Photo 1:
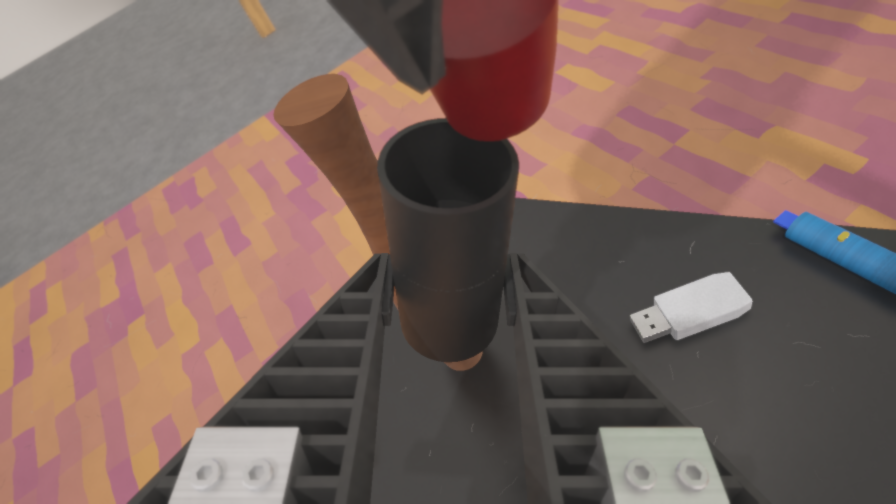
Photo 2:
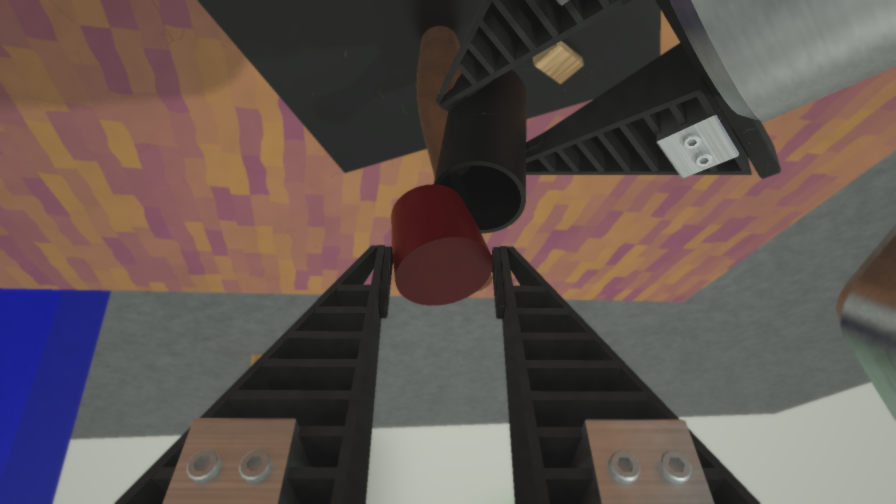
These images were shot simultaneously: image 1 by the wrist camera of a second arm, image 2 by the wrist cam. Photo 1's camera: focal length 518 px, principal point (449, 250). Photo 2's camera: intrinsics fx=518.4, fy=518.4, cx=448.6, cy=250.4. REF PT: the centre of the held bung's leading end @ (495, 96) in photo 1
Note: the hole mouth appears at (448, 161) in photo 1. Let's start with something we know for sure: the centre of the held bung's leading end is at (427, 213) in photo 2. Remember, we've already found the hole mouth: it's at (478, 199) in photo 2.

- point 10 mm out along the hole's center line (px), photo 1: (448, 120)
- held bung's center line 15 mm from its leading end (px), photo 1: (483, 37)
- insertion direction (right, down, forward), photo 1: [0.00, 0.62, 0.78]
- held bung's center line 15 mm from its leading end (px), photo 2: (438, 250)
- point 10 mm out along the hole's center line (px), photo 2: (476, 222)
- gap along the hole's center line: 7.7 mm
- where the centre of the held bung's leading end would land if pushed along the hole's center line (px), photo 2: (431, 196)
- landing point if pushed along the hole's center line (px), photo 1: (493, 127)

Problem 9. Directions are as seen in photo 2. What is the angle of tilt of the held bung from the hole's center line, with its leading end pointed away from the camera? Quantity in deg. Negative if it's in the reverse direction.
2

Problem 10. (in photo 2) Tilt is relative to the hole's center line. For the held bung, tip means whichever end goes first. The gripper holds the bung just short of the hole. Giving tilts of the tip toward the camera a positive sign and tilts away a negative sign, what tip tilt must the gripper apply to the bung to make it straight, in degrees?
+2°

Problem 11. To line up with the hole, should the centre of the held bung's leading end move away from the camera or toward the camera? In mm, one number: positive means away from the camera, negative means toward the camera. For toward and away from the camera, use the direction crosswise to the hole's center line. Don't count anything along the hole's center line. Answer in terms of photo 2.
-1.6

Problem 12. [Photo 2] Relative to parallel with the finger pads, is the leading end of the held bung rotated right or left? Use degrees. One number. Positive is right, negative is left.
-12

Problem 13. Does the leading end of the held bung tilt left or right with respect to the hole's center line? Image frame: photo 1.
right

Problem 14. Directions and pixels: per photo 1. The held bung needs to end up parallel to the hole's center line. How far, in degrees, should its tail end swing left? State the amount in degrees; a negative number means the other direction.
-11
